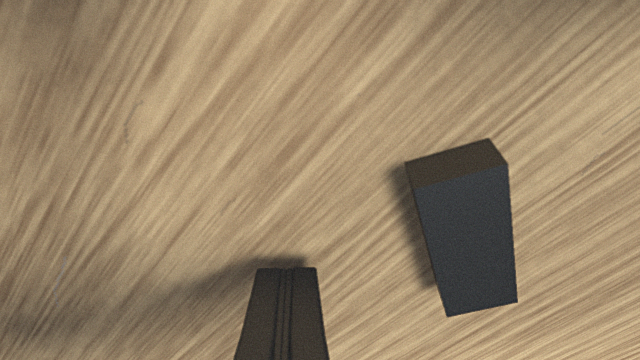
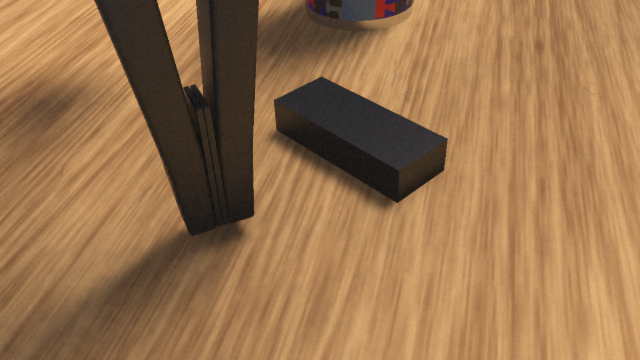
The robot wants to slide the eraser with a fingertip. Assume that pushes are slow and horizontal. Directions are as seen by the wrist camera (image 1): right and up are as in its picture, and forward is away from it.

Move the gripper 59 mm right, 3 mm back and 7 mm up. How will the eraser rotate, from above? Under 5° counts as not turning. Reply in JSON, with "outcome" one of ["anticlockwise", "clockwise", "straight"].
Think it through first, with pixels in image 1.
The push goes from (287, 280) to (476, 261).
In image 1, it goes mostly right.
The center of mass is at (465, 237).
The push's line passes below the center of mass.
Pushing right, below the center of mass, turns it counterclockwise.
Answer: {"outcome": "anticlockwise"}
